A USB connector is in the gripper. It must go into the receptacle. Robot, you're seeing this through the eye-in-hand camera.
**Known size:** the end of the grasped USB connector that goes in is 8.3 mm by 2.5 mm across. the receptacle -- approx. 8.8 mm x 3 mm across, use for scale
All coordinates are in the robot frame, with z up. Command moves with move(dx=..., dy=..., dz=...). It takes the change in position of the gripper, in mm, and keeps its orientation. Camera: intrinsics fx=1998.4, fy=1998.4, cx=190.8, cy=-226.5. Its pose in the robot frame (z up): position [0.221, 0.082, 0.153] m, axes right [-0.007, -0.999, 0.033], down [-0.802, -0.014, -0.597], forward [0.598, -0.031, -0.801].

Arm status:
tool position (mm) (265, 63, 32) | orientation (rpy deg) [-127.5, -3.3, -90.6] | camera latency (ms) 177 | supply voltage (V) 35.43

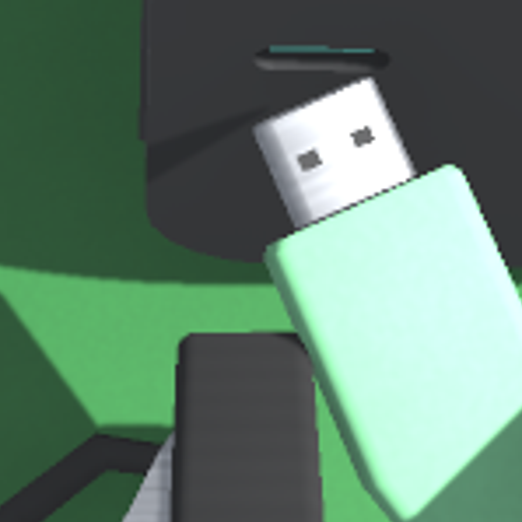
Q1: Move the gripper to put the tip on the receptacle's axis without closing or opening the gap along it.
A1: move(dx=0, dy=-1, dz=0)
